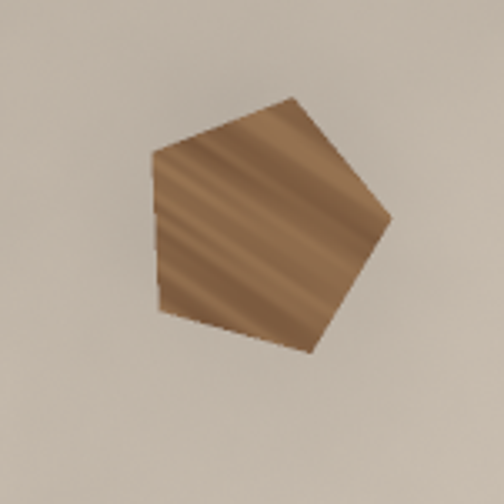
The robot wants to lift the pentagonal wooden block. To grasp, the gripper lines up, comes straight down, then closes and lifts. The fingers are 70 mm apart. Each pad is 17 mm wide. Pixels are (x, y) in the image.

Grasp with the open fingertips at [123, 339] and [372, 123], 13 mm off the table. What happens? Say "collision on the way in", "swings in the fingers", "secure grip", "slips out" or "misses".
secure grip
